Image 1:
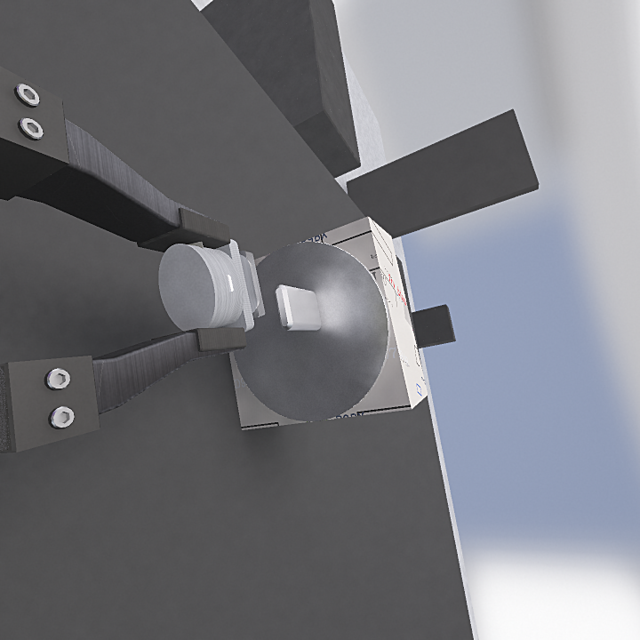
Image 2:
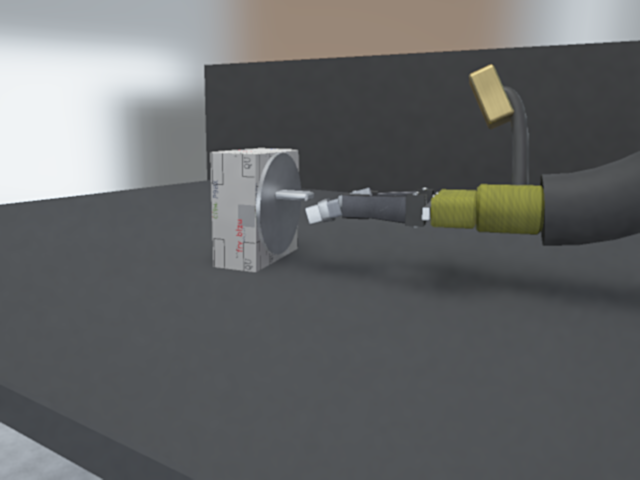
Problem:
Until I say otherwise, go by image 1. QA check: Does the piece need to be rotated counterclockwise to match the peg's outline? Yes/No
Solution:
Yes
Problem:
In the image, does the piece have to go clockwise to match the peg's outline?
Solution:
No.
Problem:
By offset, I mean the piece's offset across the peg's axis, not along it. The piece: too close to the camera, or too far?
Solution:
Too far
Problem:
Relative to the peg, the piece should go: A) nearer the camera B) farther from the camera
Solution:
A
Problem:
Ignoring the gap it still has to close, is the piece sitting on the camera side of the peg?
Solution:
No
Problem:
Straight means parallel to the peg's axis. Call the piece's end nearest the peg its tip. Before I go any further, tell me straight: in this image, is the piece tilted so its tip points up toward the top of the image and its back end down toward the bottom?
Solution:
Yes
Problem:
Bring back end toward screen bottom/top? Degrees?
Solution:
Toward screen top, 4°
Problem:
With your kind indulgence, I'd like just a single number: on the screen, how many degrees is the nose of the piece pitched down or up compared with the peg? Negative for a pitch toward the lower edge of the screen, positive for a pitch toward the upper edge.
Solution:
+4°
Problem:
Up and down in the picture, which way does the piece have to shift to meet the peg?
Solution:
Down
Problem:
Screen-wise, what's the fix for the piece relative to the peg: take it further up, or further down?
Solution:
Take it further down on the screen.
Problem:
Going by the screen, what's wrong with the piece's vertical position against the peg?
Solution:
It's high
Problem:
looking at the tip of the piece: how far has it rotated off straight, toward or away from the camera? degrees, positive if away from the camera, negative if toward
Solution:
+22°
